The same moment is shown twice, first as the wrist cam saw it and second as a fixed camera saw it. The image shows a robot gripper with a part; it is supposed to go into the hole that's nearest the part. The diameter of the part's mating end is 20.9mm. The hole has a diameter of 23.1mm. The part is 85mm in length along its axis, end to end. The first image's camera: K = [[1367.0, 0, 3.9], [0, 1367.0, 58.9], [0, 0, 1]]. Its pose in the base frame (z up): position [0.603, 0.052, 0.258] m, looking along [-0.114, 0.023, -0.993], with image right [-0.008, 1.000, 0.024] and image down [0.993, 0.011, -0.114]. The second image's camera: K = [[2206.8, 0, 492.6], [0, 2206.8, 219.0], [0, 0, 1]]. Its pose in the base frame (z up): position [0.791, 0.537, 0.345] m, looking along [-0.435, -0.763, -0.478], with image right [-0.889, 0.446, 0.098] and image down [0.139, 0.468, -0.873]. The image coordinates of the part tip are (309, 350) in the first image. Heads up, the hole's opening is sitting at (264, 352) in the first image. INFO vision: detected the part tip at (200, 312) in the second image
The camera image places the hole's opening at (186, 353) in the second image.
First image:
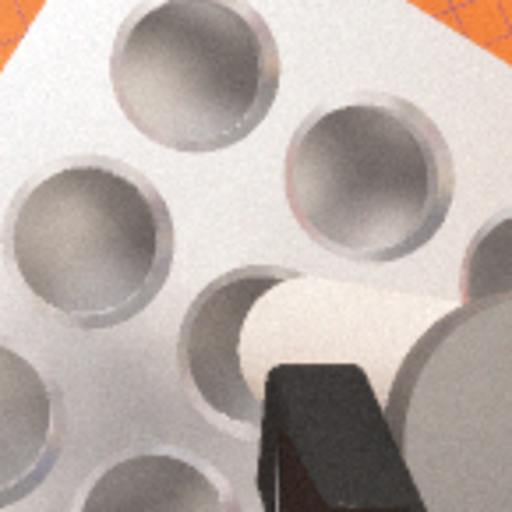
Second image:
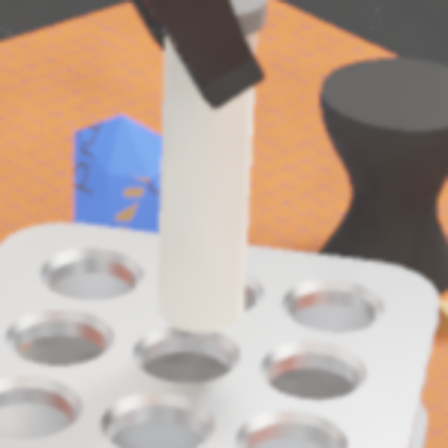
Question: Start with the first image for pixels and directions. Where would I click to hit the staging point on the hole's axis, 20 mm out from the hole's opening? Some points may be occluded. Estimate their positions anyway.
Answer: (294, 366)
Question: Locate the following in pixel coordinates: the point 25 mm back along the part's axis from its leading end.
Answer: (357, 369)
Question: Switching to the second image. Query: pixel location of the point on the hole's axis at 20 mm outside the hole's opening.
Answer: (189, 285)
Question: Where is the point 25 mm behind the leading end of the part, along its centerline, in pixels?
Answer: (203, 223)
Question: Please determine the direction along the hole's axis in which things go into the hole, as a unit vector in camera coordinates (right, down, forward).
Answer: [-0.10, 0.87, 0.48]
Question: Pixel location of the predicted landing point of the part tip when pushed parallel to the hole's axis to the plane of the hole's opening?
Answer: (198, 360)
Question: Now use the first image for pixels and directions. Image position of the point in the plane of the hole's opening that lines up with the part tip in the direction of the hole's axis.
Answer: (287, 341)
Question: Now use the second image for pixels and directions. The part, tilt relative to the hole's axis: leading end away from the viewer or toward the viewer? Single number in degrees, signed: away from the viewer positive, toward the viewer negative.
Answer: -0.4
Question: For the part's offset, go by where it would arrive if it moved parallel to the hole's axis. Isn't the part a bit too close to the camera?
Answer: Yes
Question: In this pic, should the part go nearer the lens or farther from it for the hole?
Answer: Farther
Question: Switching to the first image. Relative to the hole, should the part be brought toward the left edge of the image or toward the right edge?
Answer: It should be brought toward the left edge.
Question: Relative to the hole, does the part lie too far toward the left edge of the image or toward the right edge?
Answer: It lies too far toward the right edge.
